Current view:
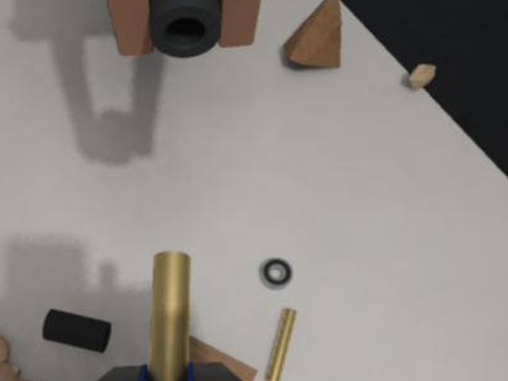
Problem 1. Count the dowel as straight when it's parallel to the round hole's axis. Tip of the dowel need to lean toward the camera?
Yes
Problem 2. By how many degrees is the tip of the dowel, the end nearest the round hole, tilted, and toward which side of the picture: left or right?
4° to the right
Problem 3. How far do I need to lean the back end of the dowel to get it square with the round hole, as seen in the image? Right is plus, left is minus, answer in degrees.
4°
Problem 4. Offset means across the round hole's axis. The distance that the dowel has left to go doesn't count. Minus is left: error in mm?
-6.0 mm
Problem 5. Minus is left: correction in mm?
6.0 mm
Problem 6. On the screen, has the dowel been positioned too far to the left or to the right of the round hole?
It has been positioned too far to the left.
